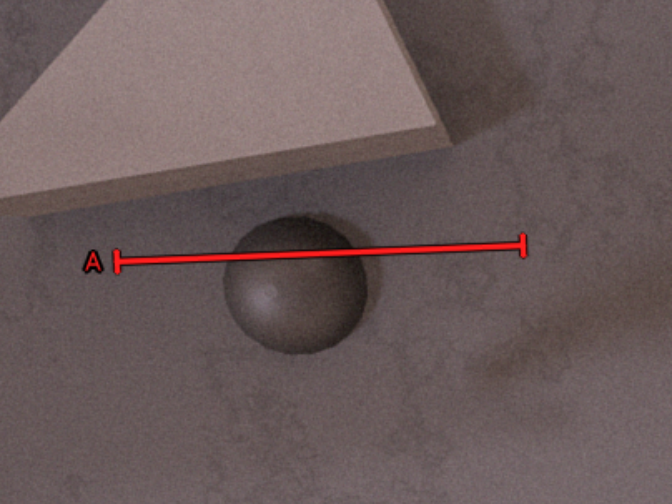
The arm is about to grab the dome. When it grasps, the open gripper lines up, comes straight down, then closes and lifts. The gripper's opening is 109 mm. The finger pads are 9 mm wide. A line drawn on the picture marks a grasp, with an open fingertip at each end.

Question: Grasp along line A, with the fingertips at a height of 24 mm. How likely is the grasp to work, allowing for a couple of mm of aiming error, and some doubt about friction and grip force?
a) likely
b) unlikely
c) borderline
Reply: b
